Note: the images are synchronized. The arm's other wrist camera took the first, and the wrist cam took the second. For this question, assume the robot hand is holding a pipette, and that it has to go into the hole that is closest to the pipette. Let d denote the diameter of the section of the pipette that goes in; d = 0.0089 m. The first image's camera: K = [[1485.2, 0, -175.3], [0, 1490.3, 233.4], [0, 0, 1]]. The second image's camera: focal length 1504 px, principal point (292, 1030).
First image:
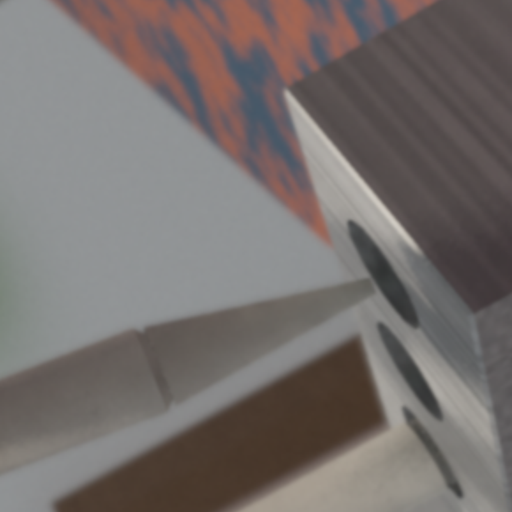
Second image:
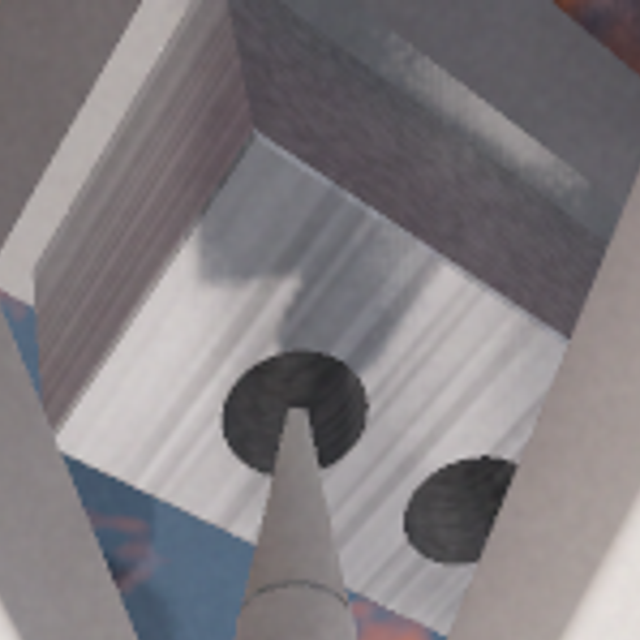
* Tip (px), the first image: (372, 285)
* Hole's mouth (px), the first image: (382, 274)
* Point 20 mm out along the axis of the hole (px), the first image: (209, 370)
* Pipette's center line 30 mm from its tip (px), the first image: (93, 391)
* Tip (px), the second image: (297, 415)
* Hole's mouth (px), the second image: (295, 416)
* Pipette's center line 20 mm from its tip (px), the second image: (295, 592)
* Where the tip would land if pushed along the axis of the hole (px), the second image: (294, 402)
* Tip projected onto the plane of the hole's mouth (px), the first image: (387, 277)
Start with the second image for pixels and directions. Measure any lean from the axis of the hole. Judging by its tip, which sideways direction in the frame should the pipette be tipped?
Left
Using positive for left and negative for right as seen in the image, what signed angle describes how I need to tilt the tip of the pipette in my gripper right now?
8.1°
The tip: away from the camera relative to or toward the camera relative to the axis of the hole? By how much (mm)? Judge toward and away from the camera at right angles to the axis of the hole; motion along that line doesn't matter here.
Toward, 1.5 mm
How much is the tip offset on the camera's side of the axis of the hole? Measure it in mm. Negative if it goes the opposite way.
+1.5
